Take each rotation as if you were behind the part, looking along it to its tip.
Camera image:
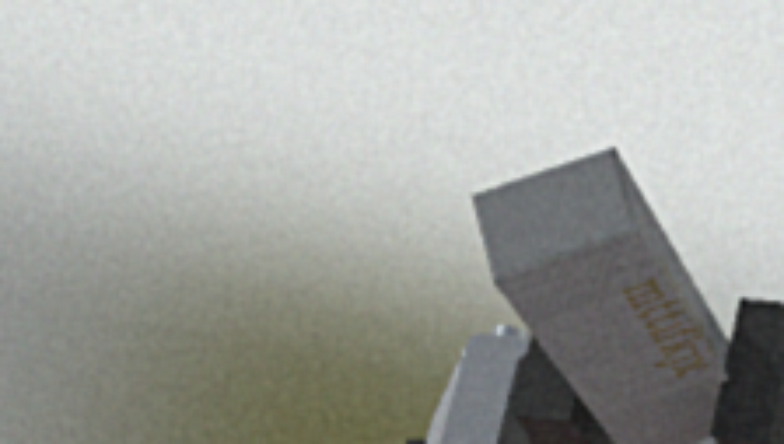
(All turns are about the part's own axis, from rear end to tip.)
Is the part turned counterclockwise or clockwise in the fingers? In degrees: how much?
27 degrees clockwise

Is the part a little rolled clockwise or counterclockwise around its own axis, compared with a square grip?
clockwise

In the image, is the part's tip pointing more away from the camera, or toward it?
toward
